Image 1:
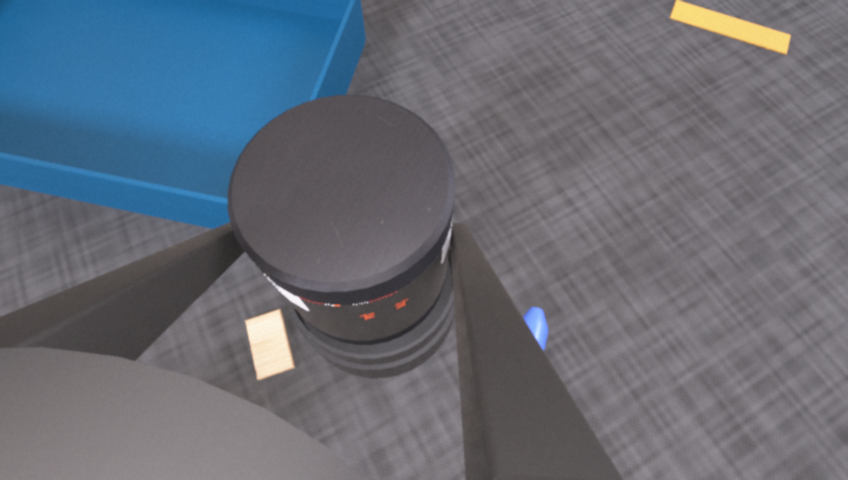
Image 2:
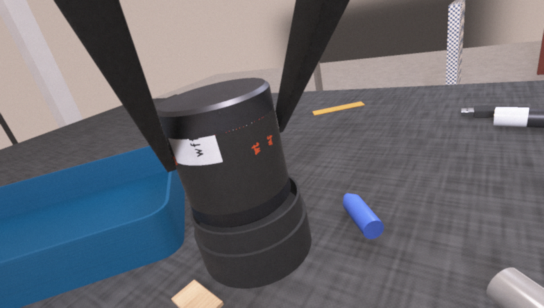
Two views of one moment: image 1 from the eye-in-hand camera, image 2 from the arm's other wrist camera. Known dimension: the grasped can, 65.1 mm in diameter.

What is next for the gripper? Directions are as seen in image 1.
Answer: It's lined up and straight, so slide it straight in.
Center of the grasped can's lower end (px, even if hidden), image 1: [368, 268]
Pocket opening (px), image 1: [371, 270]
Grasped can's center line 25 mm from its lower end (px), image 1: [361, 244]
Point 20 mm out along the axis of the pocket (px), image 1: [366, 252]
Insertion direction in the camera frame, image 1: [0.00, 0.41, 0.91]
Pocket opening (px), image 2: [244, 197]
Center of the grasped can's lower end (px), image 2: [242, 197]
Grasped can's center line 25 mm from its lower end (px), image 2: [232, 163]
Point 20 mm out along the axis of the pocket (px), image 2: [237, 170]
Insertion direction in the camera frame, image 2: [0.20, 0.89, 0.41]
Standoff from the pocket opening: 0.4 mm
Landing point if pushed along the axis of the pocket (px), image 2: [242, 197]
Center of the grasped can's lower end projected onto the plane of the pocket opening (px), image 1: [368, 268]
